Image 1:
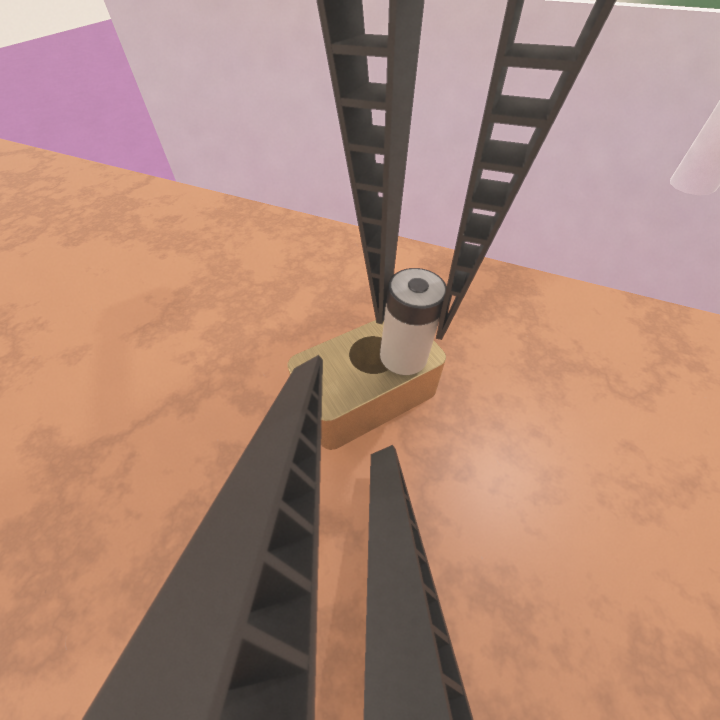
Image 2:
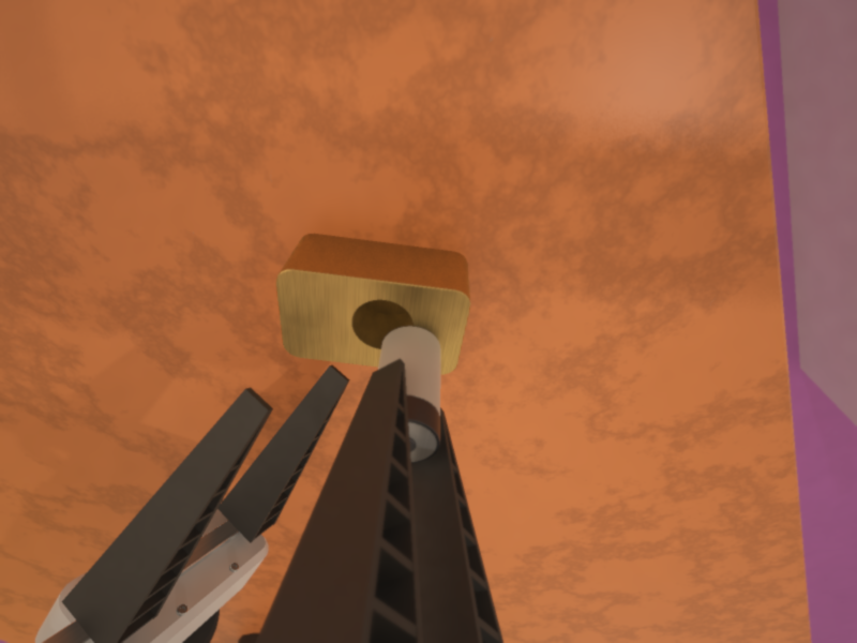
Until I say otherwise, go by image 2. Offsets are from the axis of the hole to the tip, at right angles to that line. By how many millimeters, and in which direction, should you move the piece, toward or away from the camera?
9.4 mm toward the camera
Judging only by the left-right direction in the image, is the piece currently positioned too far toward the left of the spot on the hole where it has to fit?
No
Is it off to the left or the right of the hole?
right
